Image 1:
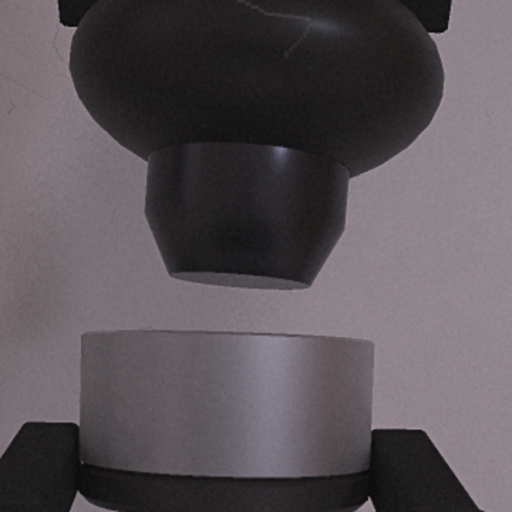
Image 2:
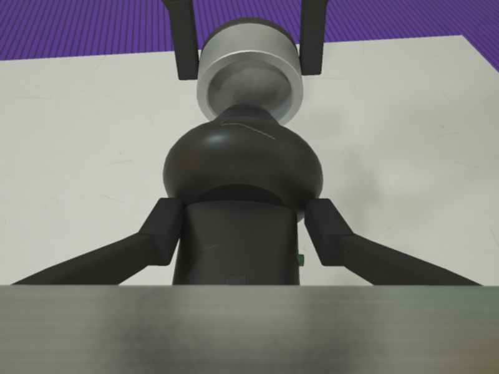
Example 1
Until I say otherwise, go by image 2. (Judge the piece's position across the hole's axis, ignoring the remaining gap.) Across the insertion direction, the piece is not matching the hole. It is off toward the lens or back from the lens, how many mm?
Back from the lens, 6.2 mm.
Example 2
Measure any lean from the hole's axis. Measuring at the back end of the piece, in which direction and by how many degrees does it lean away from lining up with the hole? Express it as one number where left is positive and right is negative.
+3°
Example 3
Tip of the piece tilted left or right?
Right
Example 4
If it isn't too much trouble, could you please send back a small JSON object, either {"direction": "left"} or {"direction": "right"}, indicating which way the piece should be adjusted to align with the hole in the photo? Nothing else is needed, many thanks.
{"direction": "right"}
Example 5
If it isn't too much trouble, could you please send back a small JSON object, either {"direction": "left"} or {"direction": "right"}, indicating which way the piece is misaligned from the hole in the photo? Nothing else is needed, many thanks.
{"direction": "left"}
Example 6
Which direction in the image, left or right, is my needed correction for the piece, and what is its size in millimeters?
Right, 1.5 mm
